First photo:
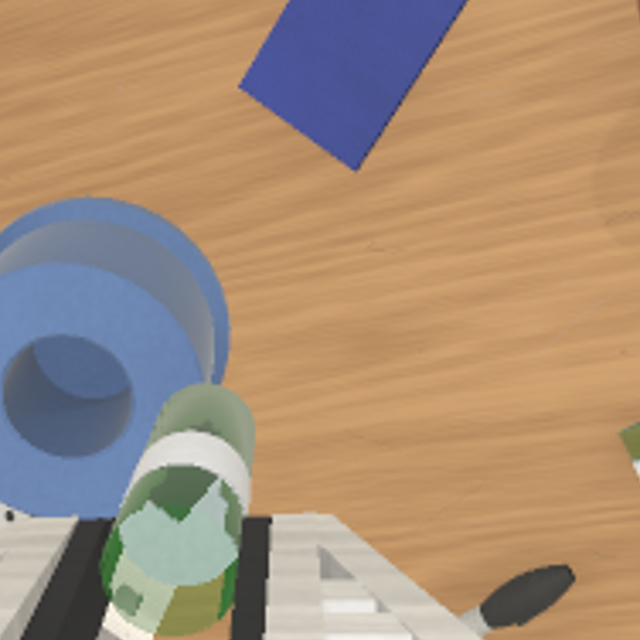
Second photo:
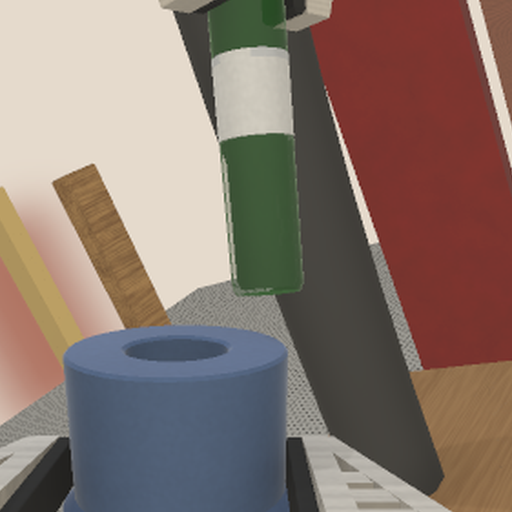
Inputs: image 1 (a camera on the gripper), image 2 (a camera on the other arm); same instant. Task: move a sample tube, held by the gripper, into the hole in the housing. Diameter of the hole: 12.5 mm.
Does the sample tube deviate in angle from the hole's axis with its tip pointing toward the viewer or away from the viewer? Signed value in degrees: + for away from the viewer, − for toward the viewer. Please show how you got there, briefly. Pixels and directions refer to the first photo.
If it were straight, the sample tube would be seen about 22° from end-on
It's seen about 15° from end-on
Its tail end leans 22 - 15 = 7° toward the viewer, so its tip points away from the viewer
Final answer: 7
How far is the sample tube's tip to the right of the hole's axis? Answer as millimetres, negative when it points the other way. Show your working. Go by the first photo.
Tip at (206, 429), hole at (66, 400)
Gap along the axis ≈ 5.2 mm
Pushed straight in, it lands at (209, 408)
Its miss has a component of 139.5 px to the right
Scale that way ≈ 10.47 px/mm
Offset = 139.5 / 10.47 = 13.3 mm
Final answer: 13.3
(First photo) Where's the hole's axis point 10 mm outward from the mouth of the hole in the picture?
(49, 440)
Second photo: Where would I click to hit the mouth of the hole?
(176, 347)
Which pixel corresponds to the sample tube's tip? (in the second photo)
(268, 293)
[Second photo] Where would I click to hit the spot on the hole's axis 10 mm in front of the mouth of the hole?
(174, 263)
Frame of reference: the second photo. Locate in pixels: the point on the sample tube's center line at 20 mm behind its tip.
(255, 128)
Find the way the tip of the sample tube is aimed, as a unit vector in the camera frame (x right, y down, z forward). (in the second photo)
[0.09, 0.97, 0.22]
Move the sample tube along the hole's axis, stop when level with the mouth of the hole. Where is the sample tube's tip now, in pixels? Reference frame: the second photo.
(268, 333)
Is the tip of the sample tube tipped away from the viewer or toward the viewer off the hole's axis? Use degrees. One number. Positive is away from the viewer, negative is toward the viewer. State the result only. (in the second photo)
-6
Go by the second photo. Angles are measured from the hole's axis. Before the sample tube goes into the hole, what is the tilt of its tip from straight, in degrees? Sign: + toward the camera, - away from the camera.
+6°
